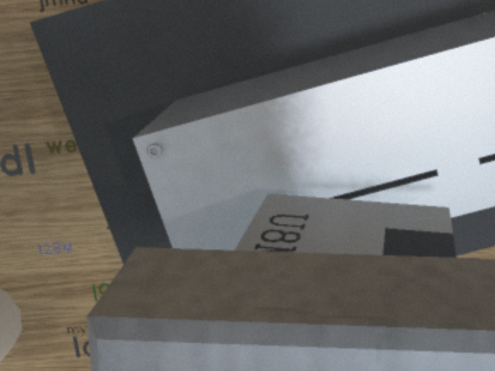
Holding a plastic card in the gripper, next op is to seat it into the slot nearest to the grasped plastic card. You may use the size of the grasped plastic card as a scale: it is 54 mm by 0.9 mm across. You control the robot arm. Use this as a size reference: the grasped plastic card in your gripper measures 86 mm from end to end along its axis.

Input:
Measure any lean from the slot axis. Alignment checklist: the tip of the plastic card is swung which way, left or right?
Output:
right
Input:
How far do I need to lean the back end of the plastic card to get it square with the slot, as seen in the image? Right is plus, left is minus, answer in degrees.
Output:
8.7°
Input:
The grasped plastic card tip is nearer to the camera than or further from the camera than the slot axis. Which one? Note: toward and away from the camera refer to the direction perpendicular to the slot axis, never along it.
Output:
Nearer
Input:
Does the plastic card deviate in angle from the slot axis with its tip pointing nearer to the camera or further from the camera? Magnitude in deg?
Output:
0.7 deg nearer
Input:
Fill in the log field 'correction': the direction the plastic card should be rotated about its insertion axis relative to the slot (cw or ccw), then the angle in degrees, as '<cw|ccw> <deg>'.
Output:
ccw 17.1
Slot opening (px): [353, 195]
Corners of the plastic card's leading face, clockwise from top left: [272, 193], [444, 206], [444, 209], [272, 196]
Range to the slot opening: 19.4 cm
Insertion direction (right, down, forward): [0.00, -0.22, 0.97]
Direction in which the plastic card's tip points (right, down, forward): [0.14, -0.25, 0.96]
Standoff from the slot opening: 12.1 mm
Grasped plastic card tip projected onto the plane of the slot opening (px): [354, 187]
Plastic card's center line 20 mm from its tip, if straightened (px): [361, 229]
